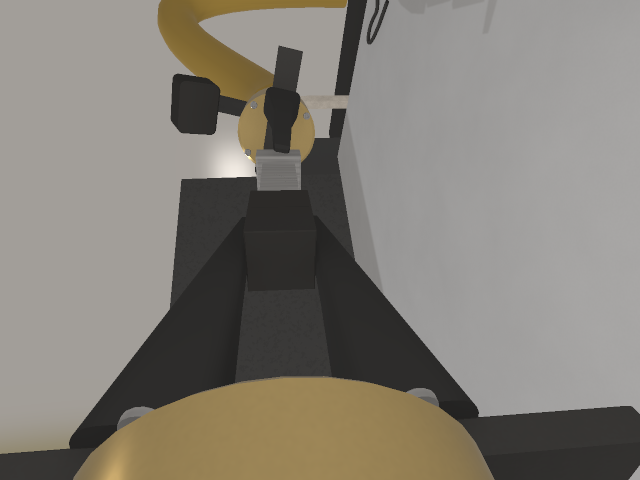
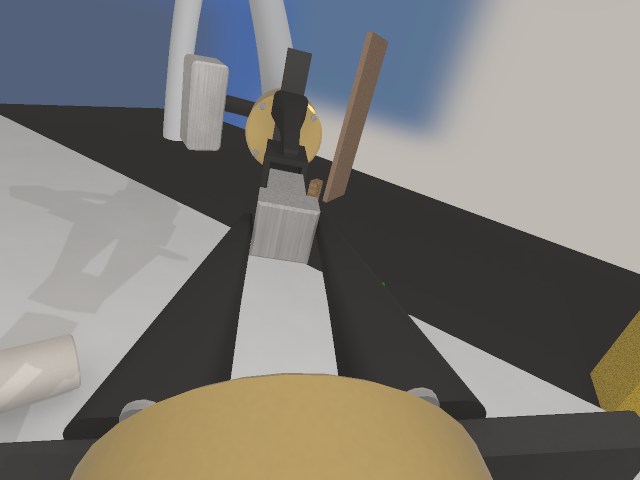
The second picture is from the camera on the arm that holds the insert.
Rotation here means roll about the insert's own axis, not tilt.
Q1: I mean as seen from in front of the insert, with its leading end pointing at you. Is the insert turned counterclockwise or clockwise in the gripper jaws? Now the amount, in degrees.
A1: Counterclockwise, 11°
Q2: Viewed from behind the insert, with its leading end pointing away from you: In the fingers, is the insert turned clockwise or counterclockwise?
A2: Clockwise
